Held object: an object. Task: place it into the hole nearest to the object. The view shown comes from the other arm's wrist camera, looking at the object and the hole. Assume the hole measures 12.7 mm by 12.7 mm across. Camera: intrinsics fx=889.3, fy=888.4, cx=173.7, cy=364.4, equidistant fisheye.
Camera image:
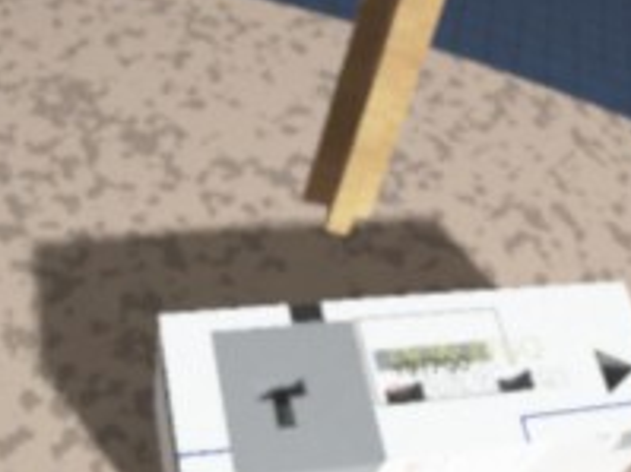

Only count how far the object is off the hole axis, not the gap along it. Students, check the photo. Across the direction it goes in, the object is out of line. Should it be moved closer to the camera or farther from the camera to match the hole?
Closer

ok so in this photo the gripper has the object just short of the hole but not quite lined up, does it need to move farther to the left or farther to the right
farther to the right

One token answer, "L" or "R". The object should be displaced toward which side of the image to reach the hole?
R

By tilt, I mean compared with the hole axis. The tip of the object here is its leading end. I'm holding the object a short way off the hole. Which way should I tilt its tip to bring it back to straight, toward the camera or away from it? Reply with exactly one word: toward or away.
away

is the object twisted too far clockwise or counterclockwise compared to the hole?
clockwise
